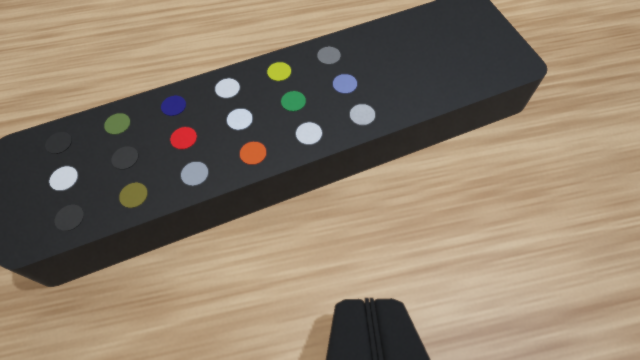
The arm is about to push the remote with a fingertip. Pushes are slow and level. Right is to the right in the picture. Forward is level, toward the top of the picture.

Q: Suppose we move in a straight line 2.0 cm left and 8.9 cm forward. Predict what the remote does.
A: It slides, and turns counterclockwise by about 30° (seen from above).
